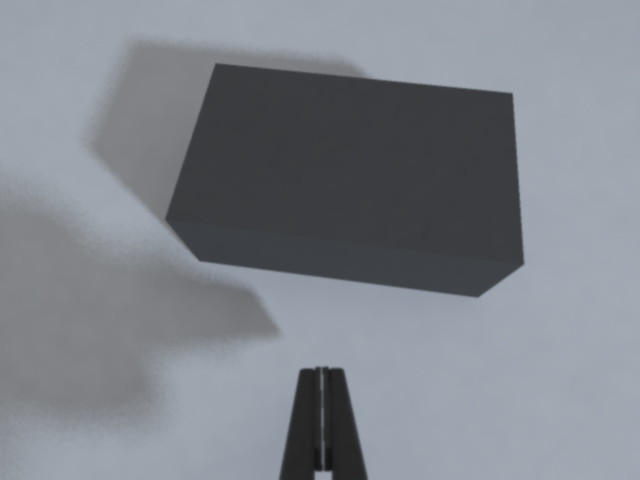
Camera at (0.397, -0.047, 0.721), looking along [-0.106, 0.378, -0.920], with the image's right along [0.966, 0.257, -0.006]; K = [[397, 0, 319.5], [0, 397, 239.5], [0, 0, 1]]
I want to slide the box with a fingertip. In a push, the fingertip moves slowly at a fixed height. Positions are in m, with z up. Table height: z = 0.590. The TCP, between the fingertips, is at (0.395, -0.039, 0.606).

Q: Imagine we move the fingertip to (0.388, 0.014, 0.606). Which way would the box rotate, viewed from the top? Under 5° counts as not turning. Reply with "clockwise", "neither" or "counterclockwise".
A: neither

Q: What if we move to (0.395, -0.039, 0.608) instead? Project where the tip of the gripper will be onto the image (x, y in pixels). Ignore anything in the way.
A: (321, 376)

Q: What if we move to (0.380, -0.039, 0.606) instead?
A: (271, 363)

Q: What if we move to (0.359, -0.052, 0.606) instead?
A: (184, 390)

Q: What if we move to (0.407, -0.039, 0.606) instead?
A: (365, 389)
